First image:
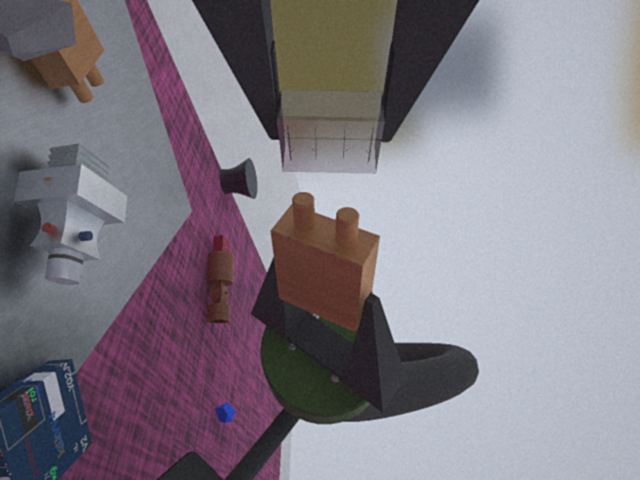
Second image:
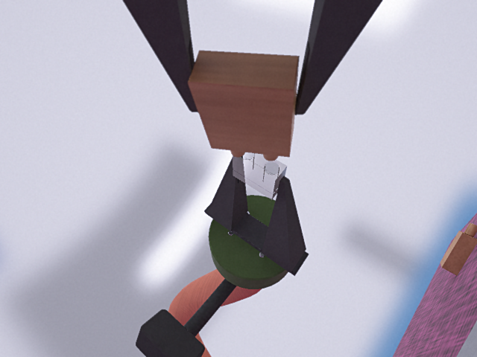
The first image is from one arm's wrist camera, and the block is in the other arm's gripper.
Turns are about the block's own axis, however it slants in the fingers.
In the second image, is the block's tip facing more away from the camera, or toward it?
away
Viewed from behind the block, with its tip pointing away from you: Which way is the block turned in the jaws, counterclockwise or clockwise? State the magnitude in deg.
clockwise, 9°
